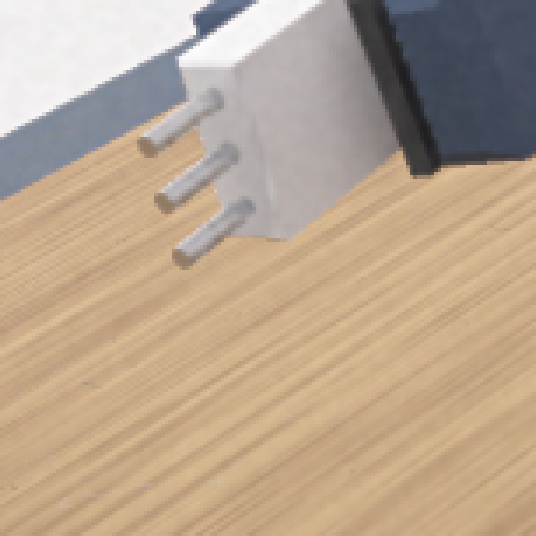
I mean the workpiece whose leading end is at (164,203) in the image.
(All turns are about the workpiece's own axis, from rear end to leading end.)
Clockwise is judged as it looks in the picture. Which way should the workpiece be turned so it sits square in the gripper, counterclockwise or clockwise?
counterclockwise
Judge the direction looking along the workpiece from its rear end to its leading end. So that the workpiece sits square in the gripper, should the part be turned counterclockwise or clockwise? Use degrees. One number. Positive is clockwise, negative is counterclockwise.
7.9
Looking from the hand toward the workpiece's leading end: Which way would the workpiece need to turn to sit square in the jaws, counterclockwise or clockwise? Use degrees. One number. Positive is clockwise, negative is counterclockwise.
7.9
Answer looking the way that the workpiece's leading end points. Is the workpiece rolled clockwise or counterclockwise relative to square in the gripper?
counterclockwise
